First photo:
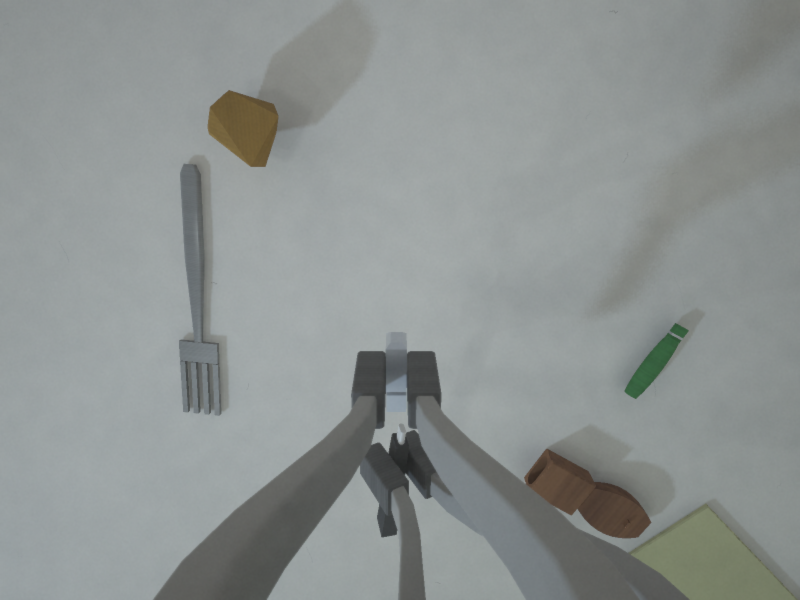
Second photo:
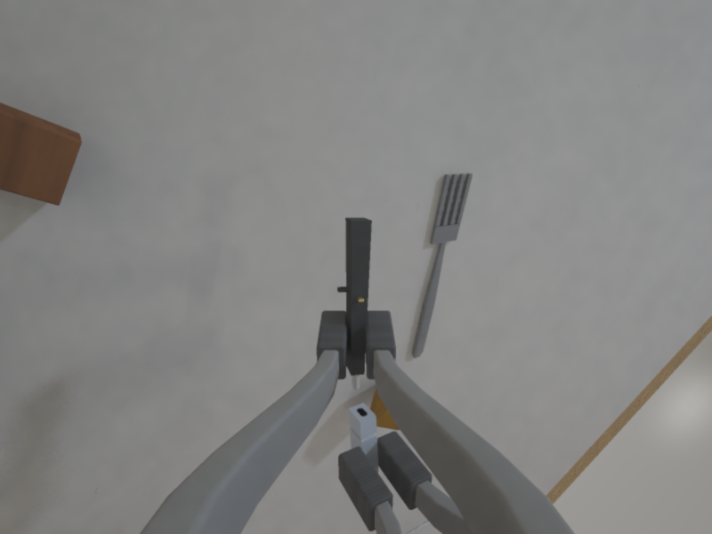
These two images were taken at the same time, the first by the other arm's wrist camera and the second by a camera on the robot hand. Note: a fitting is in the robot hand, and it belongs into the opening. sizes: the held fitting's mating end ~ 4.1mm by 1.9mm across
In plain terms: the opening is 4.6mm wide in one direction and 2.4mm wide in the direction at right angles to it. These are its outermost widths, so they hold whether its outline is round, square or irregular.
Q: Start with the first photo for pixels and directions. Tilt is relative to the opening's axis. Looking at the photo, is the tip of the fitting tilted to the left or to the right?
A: To the right.
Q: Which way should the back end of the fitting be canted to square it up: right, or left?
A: It should be canted right.
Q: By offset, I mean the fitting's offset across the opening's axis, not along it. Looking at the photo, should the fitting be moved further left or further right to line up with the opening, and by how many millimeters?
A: Further left, 1.9 mm
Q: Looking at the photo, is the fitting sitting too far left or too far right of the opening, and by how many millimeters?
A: Too far right, 1.9 mm
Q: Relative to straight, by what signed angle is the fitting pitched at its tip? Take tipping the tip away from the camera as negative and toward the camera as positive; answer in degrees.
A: +2.7°
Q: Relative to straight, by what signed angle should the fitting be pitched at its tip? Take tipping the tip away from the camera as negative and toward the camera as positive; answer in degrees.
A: -2.7°
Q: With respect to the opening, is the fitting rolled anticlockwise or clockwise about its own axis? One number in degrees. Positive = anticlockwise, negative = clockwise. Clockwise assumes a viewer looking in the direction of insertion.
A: -14.3
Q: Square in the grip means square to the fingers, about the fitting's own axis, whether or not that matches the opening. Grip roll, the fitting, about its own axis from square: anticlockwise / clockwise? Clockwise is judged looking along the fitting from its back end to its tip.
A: Anticlockwise
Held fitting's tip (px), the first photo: x=402, y=428
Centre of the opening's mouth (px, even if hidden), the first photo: x=396, y=402
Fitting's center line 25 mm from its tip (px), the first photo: x=394, y=478
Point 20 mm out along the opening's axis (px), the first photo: x=396, y=449
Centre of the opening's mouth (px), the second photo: x=362, y=412
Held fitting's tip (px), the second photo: x=355, y=386
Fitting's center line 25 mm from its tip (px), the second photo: x=356, y=310
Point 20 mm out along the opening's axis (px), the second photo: x=358, y=357
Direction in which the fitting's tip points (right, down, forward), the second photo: [-0.02, 0.98, 0.22]
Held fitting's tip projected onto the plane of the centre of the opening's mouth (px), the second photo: x=356, y=414
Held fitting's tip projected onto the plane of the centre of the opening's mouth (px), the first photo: x=402, y=402
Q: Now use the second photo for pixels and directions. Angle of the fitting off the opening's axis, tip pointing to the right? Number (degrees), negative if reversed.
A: -4.2
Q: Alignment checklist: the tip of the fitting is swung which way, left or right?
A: left
